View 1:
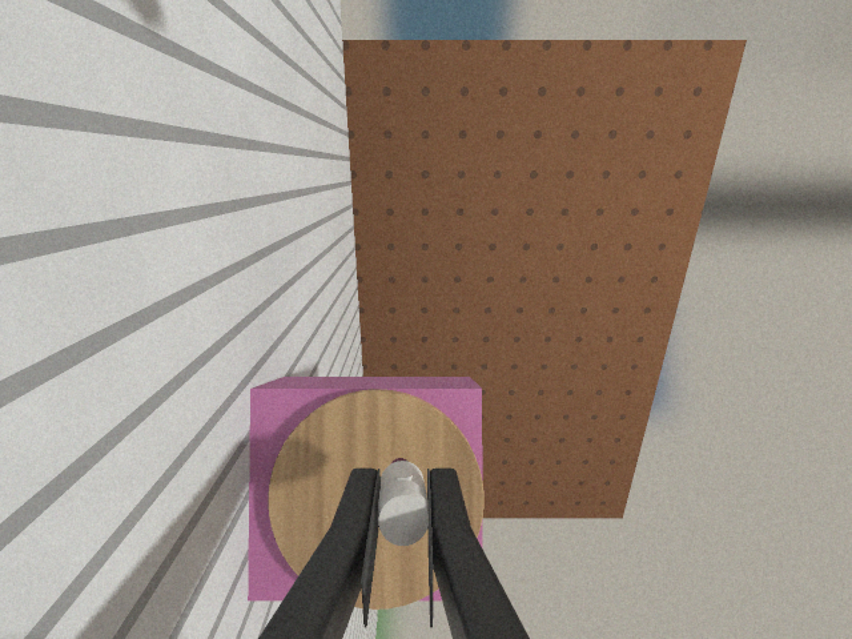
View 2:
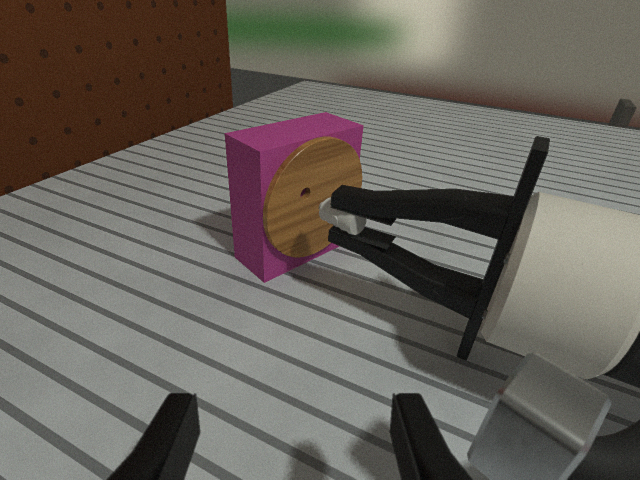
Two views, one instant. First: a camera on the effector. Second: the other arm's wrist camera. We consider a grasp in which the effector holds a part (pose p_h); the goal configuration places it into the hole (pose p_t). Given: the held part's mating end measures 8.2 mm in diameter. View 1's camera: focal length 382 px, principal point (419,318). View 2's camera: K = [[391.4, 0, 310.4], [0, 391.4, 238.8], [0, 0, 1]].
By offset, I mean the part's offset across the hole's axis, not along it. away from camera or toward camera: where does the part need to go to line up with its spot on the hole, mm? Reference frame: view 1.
away from camera, 5.1 mm

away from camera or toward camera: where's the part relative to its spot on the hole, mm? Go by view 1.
toward camera, 5.1 mm

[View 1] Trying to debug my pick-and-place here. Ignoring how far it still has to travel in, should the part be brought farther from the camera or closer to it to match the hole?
Farther

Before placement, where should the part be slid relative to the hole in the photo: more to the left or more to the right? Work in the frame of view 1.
It should be slid more to the left.

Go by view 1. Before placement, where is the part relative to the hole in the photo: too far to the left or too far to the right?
It's too far to the right.

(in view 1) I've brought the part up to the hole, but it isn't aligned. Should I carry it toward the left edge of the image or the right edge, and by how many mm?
The left edge, 0.9 mm

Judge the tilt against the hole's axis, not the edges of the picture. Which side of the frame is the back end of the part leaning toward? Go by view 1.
Right

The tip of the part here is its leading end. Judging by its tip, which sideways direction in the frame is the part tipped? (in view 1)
Left
